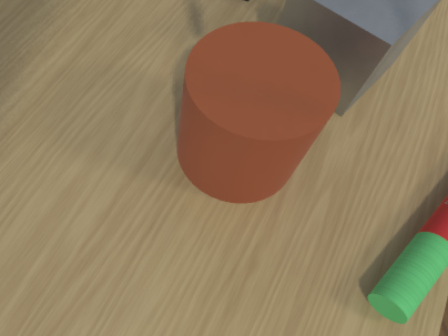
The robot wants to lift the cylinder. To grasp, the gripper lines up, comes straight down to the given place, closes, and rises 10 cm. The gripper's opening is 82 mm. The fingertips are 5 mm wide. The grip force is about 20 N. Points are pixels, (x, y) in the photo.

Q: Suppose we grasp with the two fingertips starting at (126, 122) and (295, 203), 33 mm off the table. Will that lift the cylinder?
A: No
